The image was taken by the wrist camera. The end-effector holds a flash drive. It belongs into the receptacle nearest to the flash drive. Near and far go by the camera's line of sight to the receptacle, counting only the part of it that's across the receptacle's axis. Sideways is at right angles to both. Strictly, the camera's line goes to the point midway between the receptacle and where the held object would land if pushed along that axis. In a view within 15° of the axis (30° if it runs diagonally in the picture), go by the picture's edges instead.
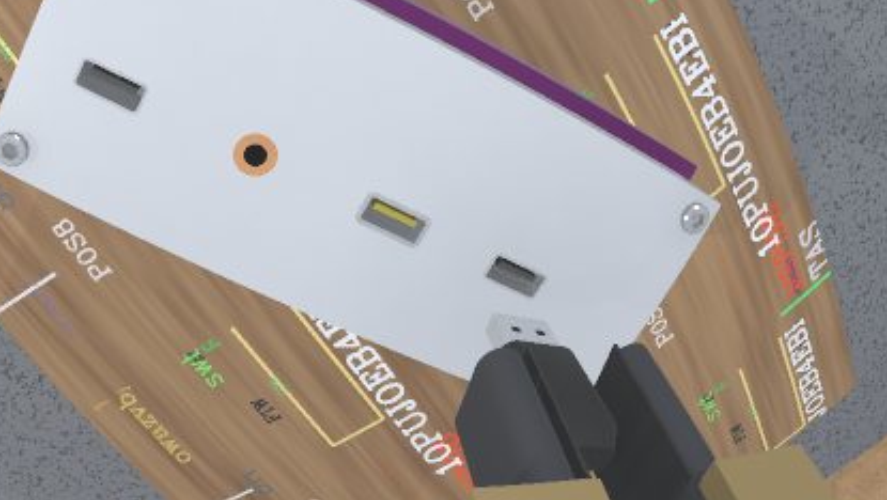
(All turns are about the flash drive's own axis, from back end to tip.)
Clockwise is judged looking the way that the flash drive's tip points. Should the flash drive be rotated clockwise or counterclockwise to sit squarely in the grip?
Counterclockwise
